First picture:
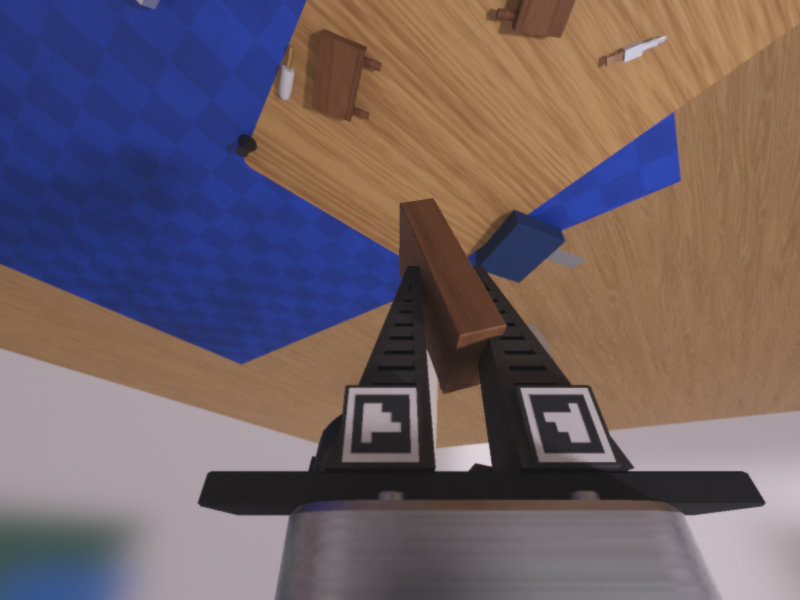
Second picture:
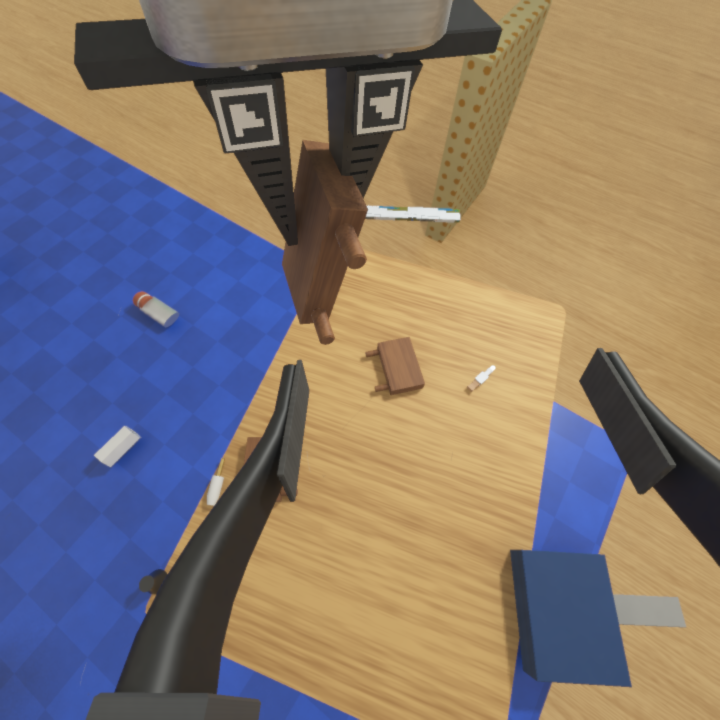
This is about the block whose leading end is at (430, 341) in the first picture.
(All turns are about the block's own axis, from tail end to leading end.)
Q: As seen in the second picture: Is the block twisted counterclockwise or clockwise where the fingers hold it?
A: Clockwise

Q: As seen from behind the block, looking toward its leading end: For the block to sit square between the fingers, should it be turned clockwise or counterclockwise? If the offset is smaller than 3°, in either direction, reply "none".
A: Clockwise
